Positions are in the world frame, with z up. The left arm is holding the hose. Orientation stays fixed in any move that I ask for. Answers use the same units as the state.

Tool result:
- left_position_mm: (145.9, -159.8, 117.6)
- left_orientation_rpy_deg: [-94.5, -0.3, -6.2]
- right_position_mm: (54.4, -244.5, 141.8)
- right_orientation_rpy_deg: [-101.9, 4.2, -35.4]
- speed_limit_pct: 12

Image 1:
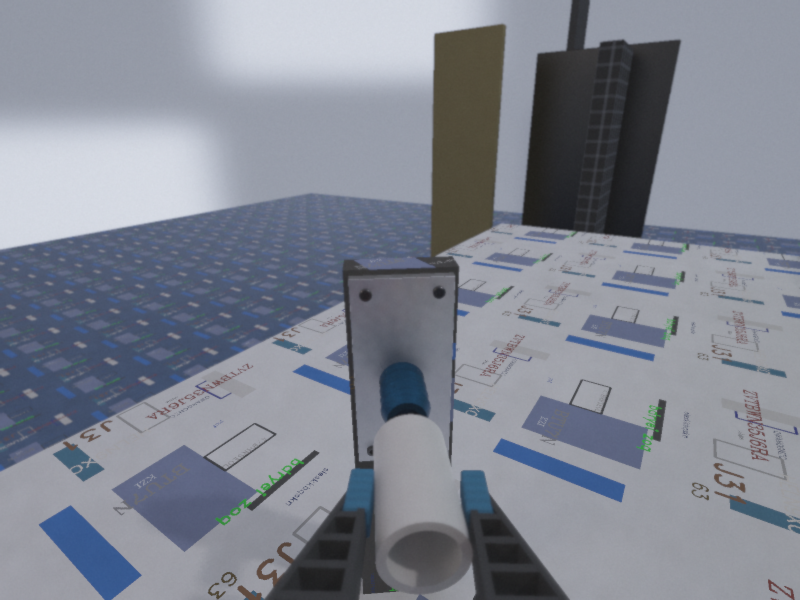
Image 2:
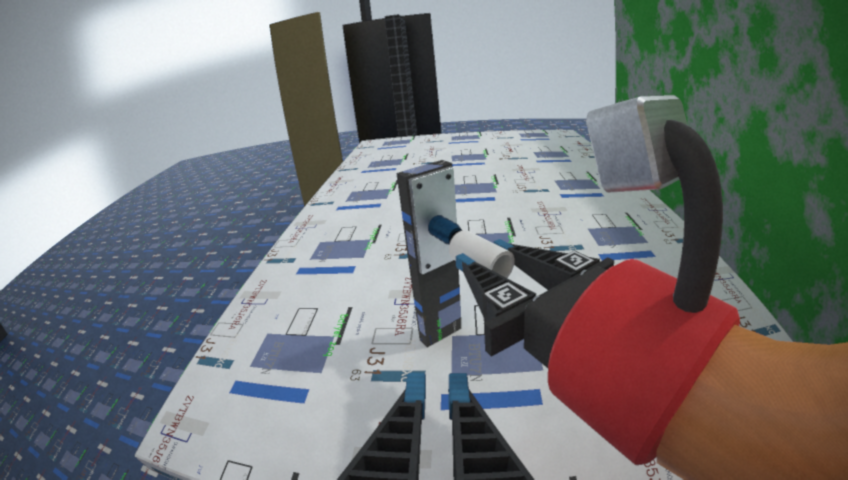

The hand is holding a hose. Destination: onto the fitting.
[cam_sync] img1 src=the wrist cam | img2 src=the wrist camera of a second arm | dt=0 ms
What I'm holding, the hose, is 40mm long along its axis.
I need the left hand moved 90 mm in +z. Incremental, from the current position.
(0.0, 0.0, 90.0)
